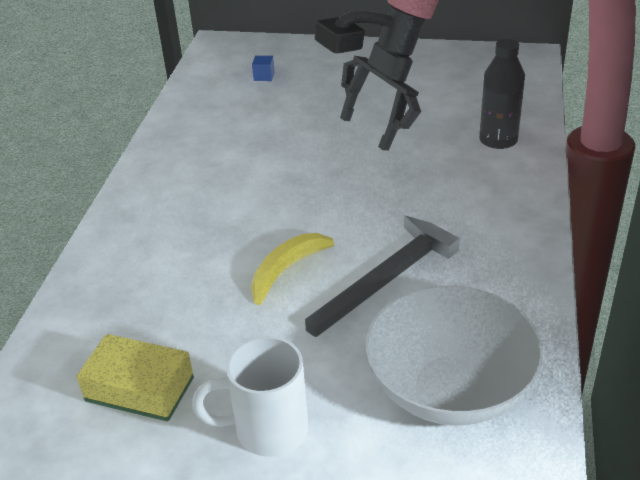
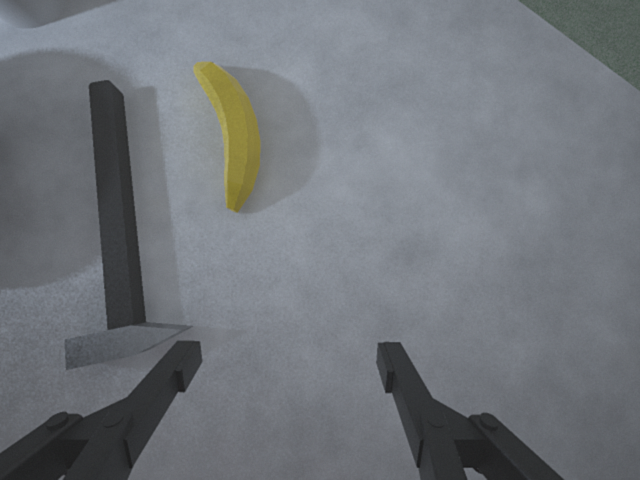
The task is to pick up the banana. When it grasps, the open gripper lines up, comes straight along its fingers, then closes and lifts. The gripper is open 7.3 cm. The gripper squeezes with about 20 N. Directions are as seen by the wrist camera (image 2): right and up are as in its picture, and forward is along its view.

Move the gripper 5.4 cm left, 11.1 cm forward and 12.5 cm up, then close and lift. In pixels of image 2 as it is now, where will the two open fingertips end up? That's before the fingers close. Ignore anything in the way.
[193, 143] and [283, 145]

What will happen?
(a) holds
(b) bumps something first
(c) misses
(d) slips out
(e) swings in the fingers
a

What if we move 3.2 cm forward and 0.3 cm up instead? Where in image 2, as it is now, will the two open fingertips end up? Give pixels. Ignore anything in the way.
[227, 320] and [364, 321]

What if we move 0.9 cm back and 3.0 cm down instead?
[192, 437] and [381, 437]

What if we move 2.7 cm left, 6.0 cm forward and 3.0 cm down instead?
[200, 361] and [315, 361]
